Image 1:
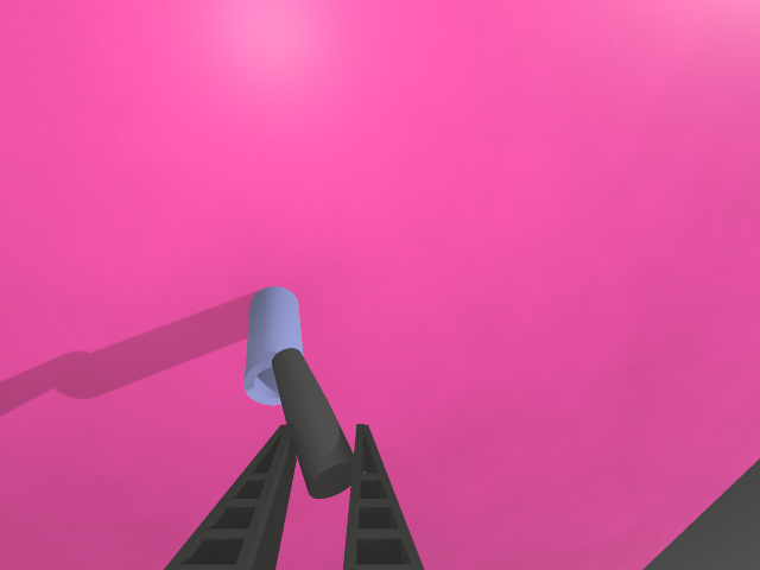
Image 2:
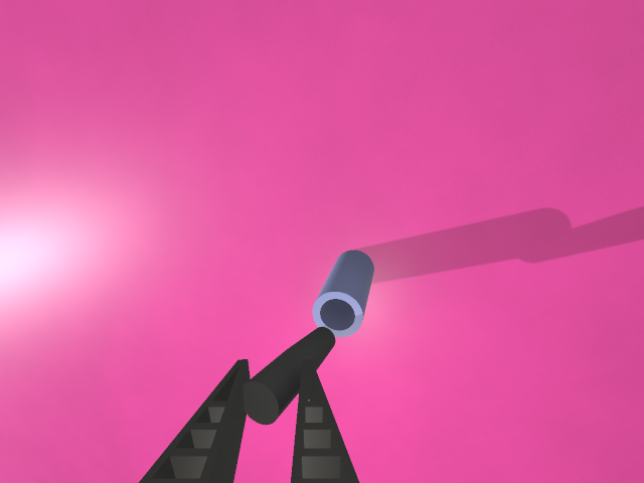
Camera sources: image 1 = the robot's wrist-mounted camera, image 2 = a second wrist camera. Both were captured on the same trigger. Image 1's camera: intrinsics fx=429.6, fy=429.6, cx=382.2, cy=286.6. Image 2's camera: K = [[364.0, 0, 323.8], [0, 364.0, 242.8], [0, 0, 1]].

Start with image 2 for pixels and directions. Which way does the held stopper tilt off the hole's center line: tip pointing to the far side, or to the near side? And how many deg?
2° to the far side
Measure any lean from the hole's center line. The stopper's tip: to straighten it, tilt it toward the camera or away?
Toward, by 2°.
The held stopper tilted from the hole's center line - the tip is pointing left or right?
right
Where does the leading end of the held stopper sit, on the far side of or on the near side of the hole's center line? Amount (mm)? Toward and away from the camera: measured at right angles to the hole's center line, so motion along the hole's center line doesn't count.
10.0 mm to the far side
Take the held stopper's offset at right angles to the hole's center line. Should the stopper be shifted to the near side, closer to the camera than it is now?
Yes
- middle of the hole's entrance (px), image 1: [275, 383]
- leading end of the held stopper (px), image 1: [287, 359]
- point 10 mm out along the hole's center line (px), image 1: [275, 408]
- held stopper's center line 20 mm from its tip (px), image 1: [308, 414]
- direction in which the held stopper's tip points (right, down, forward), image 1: [-0.43, -0.56, 0.71]
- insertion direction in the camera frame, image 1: [-0.22, -0.50, 0.84]
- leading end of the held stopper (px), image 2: [324, 338]
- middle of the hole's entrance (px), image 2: [337, 314]
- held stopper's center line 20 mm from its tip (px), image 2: [295, 366]
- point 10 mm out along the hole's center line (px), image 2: [331, 330]
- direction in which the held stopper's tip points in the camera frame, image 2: [0.43, -0.19, 0.88]
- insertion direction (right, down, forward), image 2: [0.22, -0.32, 0.92]
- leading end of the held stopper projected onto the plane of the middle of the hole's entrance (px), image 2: [324, 336]
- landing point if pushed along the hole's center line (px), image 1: [287, 357]
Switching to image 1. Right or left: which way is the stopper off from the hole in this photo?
It's off to the right.
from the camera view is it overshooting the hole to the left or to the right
to the right
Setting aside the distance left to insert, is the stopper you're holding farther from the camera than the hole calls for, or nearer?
Nearer
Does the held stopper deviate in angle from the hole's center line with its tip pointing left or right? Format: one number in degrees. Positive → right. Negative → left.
-13
